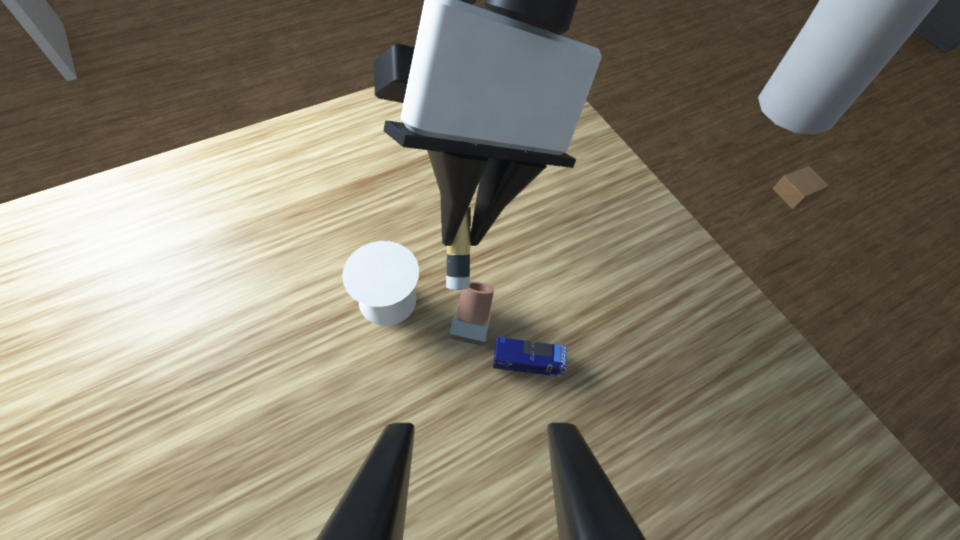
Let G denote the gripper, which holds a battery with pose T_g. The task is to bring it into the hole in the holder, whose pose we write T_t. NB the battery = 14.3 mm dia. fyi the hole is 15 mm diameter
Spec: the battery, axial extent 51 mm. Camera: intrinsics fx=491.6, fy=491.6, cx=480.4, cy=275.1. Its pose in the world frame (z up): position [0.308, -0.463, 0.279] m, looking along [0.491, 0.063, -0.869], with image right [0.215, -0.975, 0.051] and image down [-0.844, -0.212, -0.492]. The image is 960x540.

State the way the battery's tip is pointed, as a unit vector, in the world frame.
[-0.75, -0.18, -0.64]
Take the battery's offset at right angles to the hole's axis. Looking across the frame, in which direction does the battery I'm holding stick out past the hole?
To the left.
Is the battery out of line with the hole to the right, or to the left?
left
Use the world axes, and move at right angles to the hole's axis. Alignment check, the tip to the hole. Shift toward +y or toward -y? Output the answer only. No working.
-y
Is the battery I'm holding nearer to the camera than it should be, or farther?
It's nearer than it should be.
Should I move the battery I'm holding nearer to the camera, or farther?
I should move it farther.
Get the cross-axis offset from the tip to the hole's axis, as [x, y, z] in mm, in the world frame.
[27.8, -9.9, -25.0]
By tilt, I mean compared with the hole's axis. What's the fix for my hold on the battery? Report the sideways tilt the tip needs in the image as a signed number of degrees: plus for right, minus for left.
-9°
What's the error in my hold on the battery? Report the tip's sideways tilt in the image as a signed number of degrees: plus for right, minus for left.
9°
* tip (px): (458, 287)
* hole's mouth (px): (478, 287)
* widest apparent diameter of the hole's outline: 22 px
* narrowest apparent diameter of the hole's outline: 7 px
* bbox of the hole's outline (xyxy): [467, 283, 489, 291]
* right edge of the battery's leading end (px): (469, 287)
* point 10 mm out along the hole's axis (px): (481, 273)
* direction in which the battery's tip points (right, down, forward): [-0.02, 0.98, 0.18]
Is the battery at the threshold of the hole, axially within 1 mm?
no
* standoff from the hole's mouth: 10.3 mm
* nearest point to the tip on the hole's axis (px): (481, 273)
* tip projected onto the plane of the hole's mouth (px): (455, 302)
